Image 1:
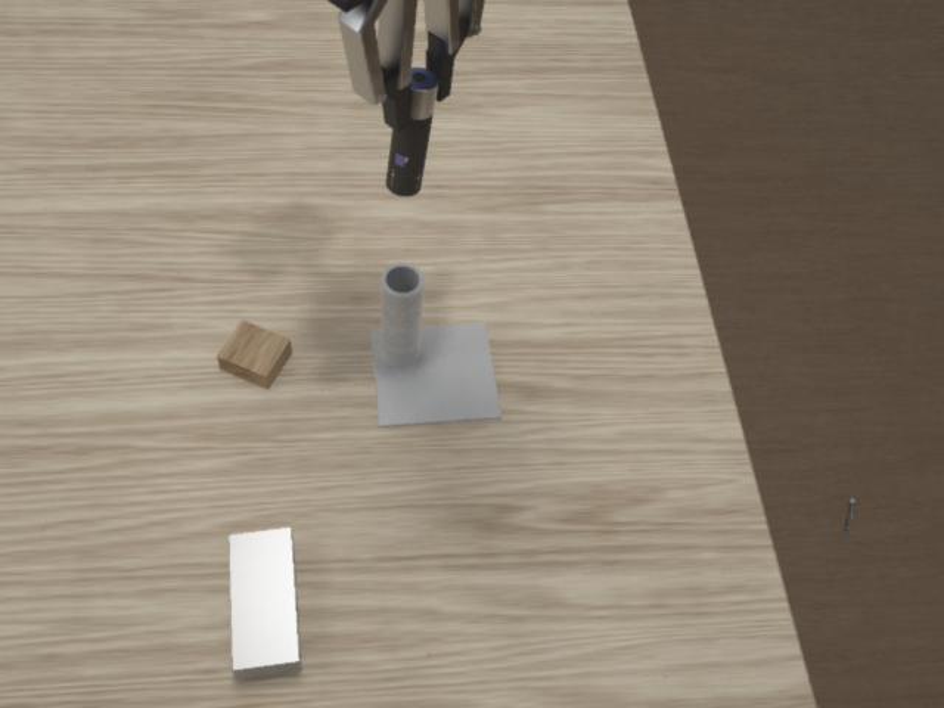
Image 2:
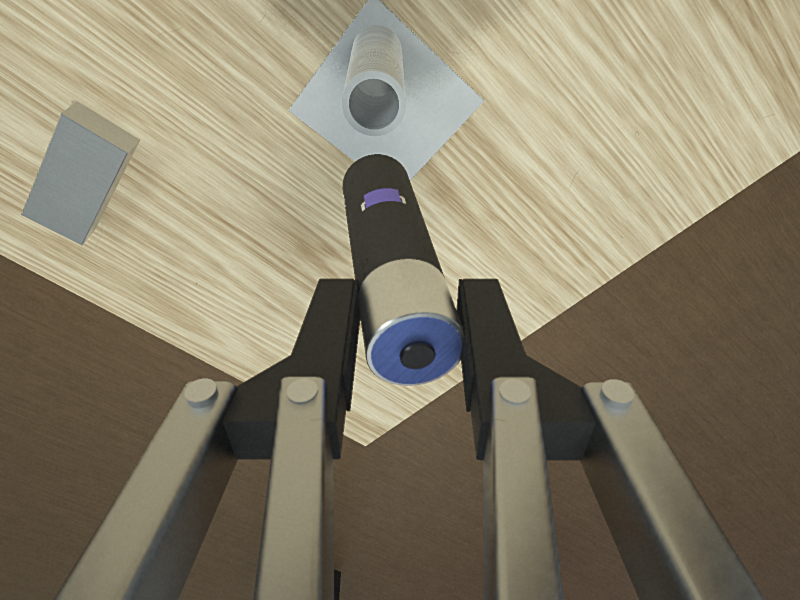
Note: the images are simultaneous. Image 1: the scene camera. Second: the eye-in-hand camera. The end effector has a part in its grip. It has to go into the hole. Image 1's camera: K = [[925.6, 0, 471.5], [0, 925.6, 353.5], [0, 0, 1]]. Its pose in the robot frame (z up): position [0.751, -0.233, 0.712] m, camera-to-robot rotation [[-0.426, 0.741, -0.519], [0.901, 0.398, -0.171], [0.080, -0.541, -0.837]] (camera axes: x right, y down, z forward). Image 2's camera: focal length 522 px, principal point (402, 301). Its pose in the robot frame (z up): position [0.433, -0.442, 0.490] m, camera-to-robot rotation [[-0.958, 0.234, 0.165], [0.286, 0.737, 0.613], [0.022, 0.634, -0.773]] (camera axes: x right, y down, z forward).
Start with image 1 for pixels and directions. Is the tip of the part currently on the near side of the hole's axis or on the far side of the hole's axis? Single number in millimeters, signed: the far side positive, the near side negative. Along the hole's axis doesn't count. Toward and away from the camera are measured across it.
3.9
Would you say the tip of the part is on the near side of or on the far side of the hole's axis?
Far side
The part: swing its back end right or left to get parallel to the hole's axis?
Left
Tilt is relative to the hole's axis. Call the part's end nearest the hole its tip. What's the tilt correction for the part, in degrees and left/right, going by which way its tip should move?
5° right
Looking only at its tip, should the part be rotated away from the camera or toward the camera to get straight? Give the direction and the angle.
Away from the camera, 5°
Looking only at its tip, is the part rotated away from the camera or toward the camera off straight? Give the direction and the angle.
Toward the camera, 5°
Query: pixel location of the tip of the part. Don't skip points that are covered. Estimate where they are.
(403, 185)
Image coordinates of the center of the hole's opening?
(402, 279)
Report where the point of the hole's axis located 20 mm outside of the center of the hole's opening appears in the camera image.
(403, 257)
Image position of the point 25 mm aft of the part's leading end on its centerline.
(408, 146)
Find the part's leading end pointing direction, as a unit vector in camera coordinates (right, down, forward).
[-0.17, 0.61, 0.77]
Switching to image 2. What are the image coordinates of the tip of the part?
(375, 185)
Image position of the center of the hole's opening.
(374, 104)
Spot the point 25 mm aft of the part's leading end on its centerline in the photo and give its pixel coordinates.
(387, 233)
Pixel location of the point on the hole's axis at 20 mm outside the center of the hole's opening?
(372, 124)
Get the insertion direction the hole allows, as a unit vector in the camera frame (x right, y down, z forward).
[-0.02, -0.63, 0.77]
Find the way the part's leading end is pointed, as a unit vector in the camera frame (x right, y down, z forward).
[-0.15, -0.63, 0.76]
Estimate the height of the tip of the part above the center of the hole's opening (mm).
74.0
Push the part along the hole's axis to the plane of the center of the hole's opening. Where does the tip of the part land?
(379, 96)
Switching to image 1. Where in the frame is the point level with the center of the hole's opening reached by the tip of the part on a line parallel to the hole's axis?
(401, 274)
